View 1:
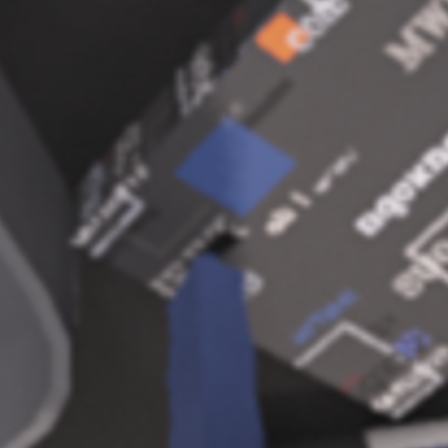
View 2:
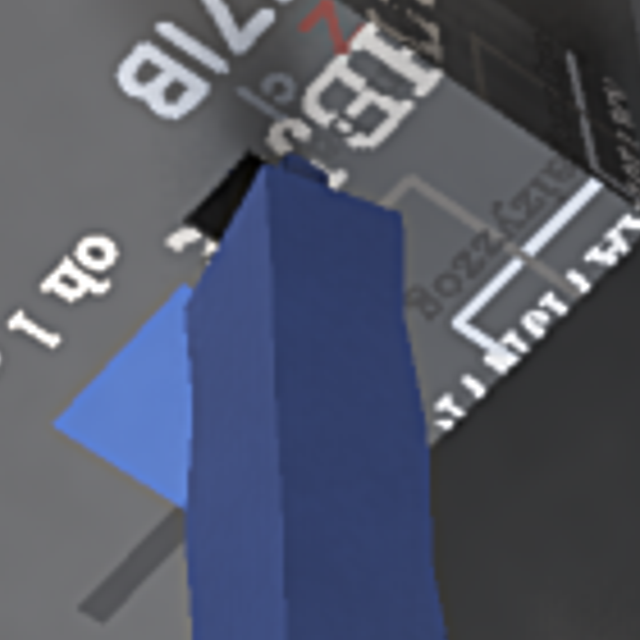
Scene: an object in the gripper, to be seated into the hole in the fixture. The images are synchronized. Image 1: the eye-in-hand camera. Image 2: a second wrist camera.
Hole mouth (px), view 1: (221, 245)
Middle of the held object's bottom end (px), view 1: (204, 257)
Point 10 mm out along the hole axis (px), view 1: (225, 292)
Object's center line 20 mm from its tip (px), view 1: (209, 350)
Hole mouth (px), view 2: (240, 202)
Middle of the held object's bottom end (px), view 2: (287, 170)
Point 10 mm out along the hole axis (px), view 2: (241, 320)
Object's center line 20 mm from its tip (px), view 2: (302, 444)
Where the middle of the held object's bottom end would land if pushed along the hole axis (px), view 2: (287, 168)
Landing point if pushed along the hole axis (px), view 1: (204, 256)
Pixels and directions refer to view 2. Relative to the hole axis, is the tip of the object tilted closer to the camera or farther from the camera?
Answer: Closer
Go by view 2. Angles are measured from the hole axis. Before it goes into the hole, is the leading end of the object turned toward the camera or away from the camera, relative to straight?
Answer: toward
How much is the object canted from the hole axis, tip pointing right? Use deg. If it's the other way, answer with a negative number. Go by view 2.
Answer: -0.9
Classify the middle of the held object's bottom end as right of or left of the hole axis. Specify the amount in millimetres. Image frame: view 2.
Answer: 2.4 mm right
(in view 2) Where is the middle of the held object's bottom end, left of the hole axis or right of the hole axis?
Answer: Right
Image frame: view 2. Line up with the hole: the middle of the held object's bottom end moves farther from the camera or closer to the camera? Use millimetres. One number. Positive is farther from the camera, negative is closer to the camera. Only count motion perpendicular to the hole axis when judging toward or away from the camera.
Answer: 2.0
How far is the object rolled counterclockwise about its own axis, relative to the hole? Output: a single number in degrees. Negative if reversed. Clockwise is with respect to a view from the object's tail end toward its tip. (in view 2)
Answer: 13.7
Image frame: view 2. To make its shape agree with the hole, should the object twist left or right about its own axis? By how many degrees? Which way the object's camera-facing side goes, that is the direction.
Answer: 13.7° right
